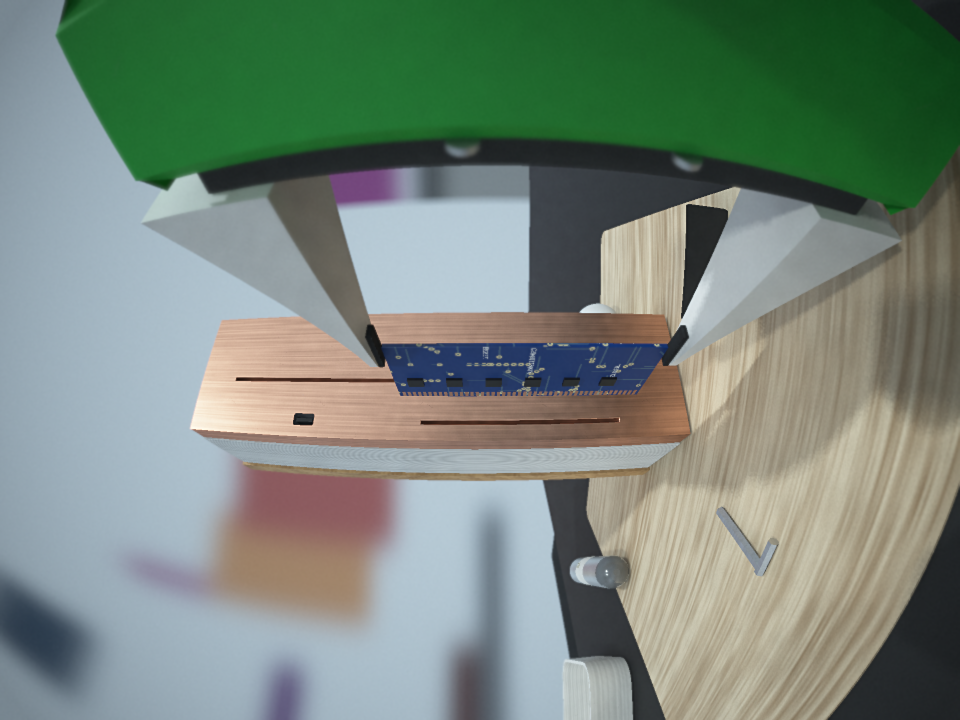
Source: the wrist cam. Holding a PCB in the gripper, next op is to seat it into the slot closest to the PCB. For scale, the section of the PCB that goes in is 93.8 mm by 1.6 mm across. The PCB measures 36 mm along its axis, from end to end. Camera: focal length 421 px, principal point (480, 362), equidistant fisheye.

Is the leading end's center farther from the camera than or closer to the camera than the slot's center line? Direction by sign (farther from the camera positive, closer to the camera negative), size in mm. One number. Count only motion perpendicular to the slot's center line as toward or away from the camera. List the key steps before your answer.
Leading end at (521, 394), slot at (522, 422)
Gap along the axis ≈ 35.1 mm
Pushed straight in, it lands at (515, 424)
Its miss has a component of 4.2 px closer to the camera
Scale that way ≈ 2.02 px/mm
Offset = 4.2 / 2.02 = 2.1 mm
So: -2.1

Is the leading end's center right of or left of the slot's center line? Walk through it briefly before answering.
Leading end at (521, 394), slot at (522, 422)
Gap along the axis ≈ 35.1 mm
Pushed straight in, it lands at (515, 424)
Its miss has a component of 6.0 px left
Scale that way ≈ 2.16 px/mm
Offset = 6.0 / 2.16 = 2.8 mm
So: left

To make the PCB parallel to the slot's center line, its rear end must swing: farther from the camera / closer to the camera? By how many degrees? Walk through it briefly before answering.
Leading end at (521, 394)
30 mm back along its center line: (528, 354)
If it were straight, that would be at (528, 356)
The difference has a component of 2.7 px farther from the camera
At about 2.69 px/mm, that's 2.7 / 2.69 = 1.0 mm
Its rear end leans asin(1.0 / 30) = 2° that way, so its leading end points closer to the camera
So: closer, 2 deg
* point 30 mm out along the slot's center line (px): (528, 396)
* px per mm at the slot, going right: 2.2
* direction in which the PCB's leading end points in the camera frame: [0.01, 0.50, 0.87]
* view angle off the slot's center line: 21 deg
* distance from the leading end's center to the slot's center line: 3.5 mm
